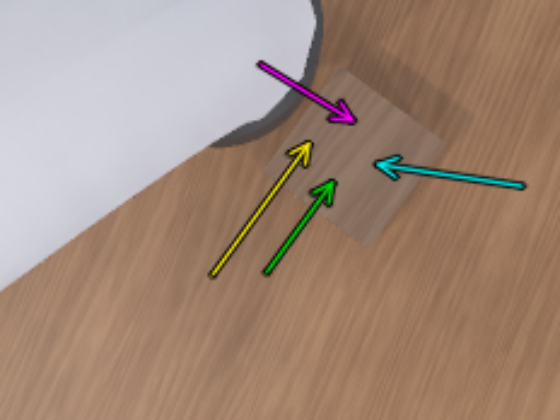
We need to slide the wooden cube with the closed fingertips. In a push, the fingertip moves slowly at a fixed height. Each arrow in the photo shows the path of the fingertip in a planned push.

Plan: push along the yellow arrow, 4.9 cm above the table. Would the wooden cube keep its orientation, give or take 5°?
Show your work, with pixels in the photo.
The push goes from (212, 274) to (308, 143).
In the photo, it goes mostly up.
The center of mass is at (352, 158).
The push's line passes left of the center of mass.
Pushing up, left of the center of mass, turns it clockwise.
Answer: No.
